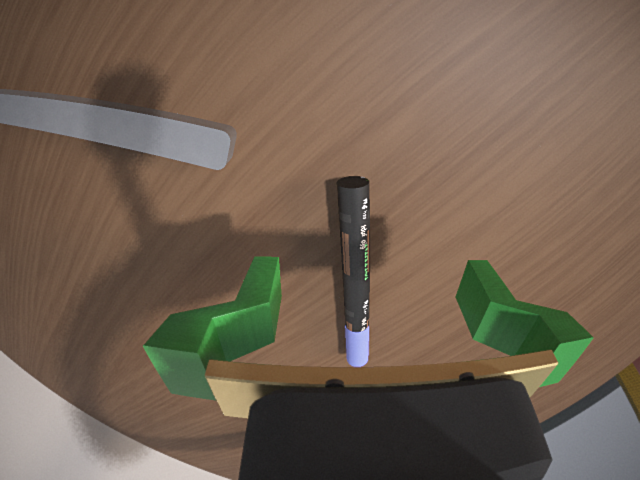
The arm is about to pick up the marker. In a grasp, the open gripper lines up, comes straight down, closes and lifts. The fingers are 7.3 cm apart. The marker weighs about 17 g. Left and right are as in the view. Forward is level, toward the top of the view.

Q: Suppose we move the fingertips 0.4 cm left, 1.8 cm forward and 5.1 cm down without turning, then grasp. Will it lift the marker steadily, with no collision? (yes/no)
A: yes

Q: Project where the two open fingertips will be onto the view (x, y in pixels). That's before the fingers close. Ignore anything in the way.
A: (282, 182) and (427, 187)
